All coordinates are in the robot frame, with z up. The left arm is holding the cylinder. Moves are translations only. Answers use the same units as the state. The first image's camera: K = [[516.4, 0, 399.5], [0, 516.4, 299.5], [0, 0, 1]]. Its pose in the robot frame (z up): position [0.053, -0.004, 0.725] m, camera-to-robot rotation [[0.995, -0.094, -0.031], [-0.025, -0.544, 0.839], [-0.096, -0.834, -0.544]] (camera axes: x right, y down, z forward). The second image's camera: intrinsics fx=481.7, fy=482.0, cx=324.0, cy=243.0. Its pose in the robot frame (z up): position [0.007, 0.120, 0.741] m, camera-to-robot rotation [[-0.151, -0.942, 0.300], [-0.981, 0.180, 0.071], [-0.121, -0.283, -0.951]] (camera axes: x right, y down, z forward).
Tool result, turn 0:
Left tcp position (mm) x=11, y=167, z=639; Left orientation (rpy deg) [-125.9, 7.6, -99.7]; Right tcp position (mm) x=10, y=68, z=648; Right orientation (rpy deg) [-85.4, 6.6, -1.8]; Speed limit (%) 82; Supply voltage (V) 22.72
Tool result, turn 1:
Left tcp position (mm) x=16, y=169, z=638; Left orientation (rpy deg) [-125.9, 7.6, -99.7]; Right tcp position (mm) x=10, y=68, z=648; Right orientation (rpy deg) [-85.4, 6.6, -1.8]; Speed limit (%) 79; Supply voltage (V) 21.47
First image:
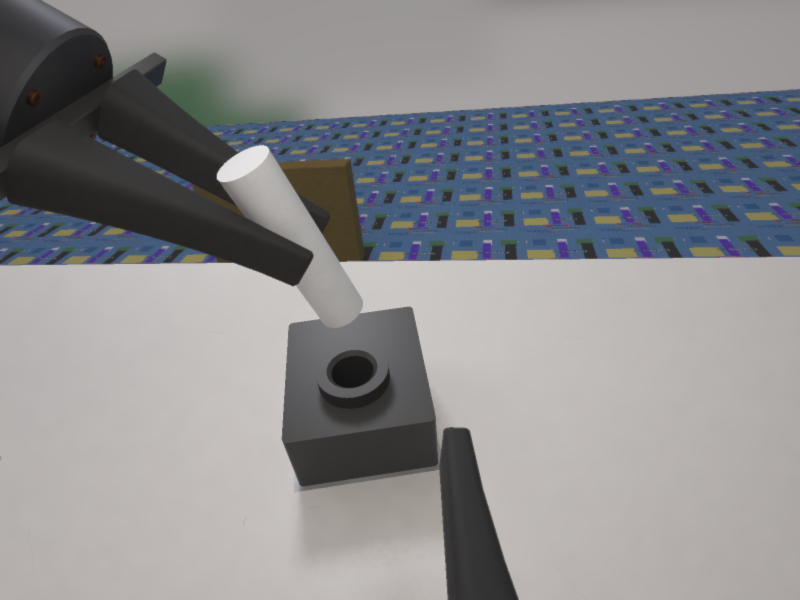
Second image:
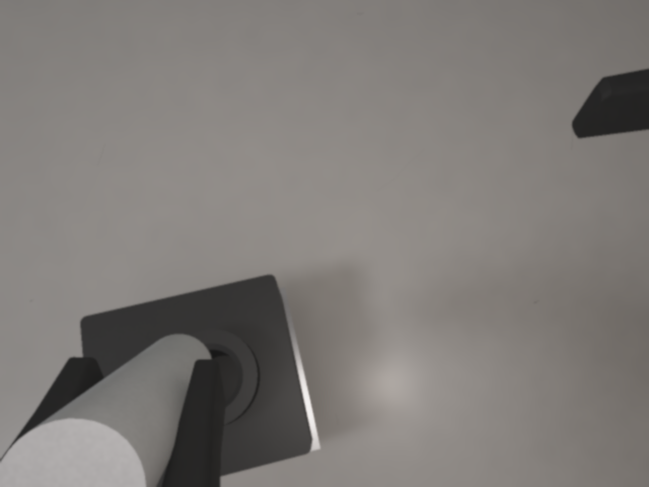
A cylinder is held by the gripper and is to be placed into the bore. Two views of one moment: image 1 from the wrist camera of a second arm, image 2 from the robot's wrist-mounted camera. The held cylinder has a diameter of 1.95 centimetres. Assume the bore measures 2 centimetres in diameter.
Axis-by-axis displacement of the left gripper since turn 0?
x=5, y=2, z=-1
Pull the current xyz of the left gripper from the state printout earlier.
x=16, y=169, z=638
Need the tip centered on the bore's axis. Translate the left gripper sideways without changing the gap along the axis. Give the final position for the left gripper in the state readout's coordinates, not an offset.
x=15, y=168, z=638
